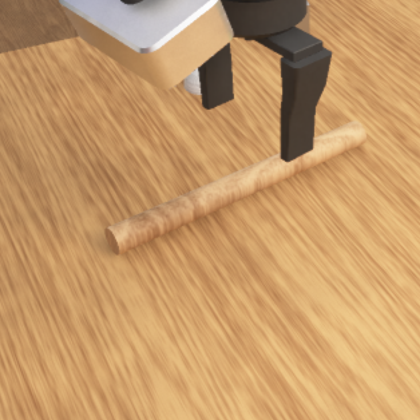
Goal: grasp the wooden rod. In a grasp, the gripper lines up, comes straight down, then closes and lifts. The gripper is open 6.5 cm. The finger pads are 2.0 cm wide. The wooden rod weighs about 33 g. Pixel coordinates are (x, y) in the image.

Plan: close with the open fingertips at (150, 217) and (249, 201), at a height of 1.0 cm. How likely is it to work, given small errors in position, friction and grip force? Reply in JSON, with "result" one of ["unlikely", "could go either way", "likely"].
{"result": "unlikely"}
